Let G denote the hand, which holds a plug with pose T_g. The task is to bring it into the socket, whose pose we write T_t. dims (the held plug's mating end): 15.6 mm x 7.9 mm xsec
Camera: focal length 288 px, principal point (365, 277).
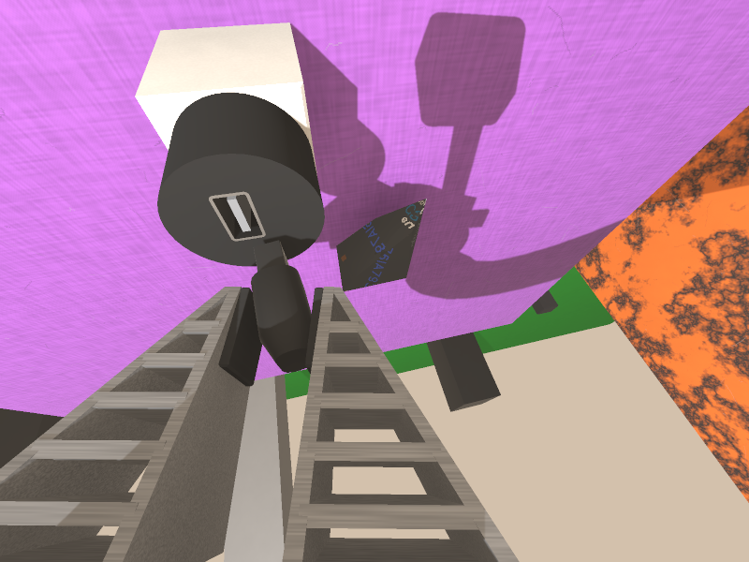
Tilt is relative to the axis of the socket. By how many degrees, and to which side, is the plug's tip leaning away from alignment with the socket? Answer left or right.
6 degrees, left
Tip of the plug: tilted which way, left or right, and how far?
6° to the left
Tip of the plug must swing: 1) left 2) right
2
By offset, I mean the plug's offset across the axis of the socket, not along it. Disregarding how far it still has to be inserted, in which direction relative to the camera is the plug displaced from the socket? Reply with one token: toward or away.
away
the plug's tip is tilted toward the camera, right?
no
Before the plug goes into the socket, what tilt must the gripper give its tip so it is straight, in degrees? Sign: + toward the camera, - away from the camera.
+5°
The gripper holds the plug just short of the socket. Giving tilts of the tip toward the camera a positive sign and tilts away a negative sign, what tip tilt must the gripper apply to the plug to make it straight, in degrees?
+5°
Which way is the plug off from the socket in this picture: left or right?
right
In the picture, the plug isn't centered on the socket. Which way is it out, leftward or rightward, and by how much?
Rightward, 9.1 mm
